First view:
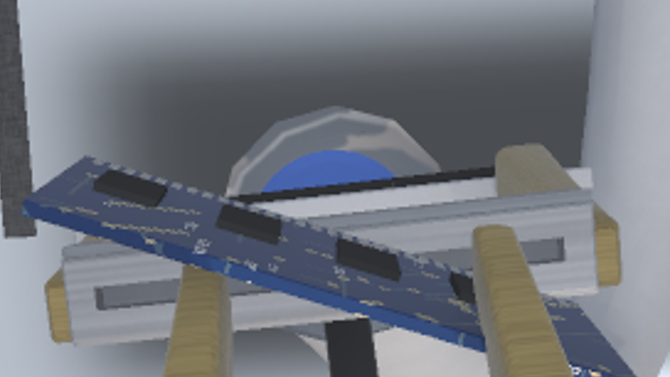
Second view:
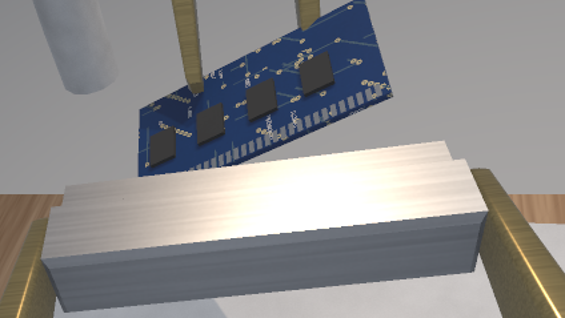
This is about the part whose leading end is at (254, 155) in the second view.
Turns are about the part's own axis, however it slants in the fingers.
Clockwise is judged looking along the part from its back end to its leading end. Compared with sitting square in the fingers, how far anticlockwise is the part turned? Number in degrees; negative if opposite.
-23
